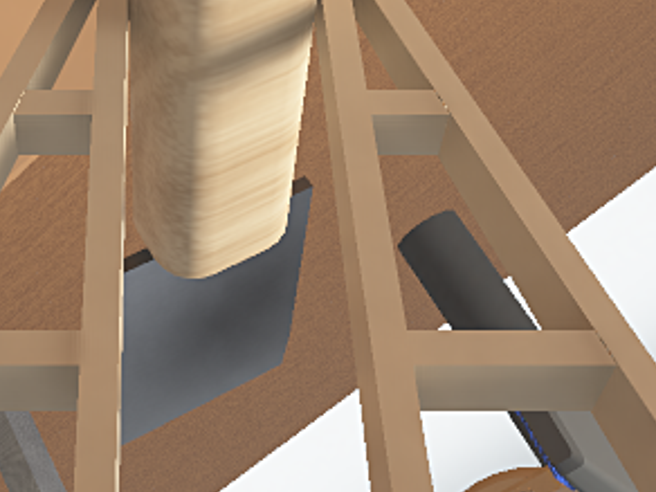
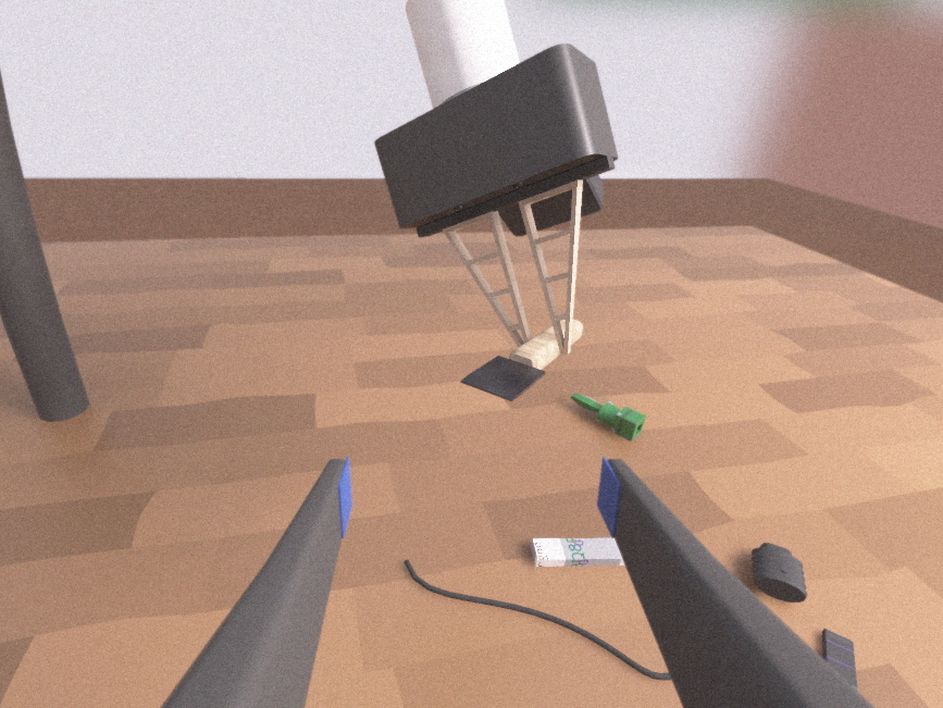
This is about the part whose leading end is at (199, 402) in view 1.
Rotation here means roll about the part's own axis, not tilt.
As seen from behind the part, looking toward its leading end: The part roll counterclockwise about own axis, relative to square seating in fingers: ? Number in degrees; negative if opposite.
28.1

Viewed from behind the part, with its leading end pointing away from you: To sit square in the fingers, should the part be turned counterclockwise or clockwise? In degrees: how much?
28.1 deg clockwise

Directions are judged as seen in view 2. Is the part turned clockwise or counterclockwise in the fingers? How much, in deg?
28.1 deg clockwise
